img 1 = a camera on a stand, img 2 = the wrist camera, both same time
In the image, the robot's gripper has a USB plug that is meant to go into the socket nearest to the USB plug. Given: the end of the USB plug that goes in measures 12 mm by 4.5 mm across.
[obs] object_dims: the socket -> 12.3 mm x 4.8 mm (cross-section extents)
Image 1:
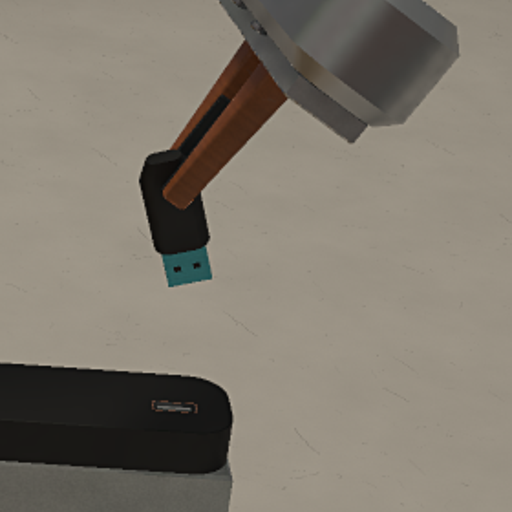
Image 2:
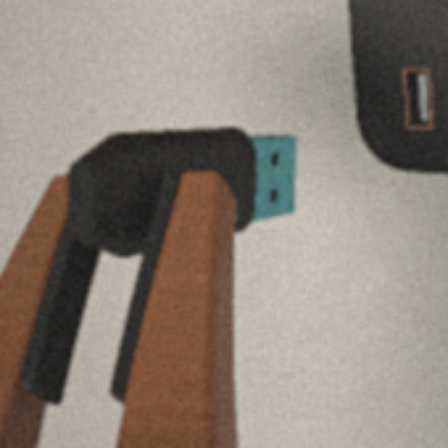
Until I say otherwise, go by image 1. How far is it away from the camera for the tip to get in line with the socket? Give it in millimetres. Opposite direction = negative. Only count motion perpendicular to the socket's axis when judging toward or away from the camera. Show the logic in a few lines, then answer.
Image 1: tip at [189, 278], socket at [174, 406]
Image 2: tip at [285, 173], socket at [418, 98]
Let g be the gap along the axis, d the offset away from image 1's camera, and s the offset to the right in image 1
s ≈ -0.6 mm
In image 1 it looks 35.0 mm out along the axis: 0.88 g + 0.48 d = 35.0
In image 2 it looks -7.8 mm across the axis (right is positive): 0.82 d + 0.57 s = -7.8
Solving: g = 44.7 mm, d = -9.1 mm
=> 9.1
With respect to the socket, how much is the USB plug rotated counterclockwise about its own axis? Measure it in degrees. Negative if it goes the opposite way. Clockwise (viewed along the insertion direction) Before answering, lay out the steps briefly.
Across its tip, its midline runs from [168, 283] to [211, 274]
Matched to the socket, that would run from [168, 283] to [211, 274]
So it's rolled about 0°
=> 0
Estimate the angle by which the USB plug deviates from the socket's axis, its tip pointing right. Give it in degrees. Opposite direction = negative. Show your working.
Tip at [189, 278]
30 mm back along its center line: [170, 189]
If it were straight, that would be at [204, 176]
The difference has a component of 31.3 px left
At about 3.83 px/mm, that's 31.3 / 3.83 = 8.2 mm
Its back end leans asin(8.2 / 30) = 16° that way, so its tip points right
=> 16
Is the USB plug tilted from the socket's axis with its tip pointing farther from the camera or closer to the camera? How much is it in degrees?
farther, 14 deg
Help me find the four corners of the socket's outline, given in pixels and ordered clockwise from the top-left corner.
[152, 401], [195, 404], [196, 412], [153, 409]
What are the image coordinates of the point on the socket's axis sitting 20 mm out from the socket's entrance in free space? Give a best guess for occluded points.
[183, 345]
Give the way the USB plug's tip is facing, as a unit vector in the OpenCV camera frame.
[0.25, 0.77, 0.59]
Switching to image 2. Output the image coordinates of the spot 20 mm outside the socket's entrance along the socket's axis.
[387, 132]
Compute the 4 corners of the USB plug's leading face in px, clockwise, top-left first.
[275, 133], [298, 135], [295, 213], [272, 210]
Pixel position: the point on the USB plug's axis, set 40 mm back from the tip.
[83, 200]
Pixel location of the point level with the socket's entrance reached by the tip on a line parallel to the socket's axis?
[376, 88]
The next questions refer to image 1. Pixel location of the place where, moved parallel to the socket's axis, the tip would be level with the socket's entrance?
[170, 421]
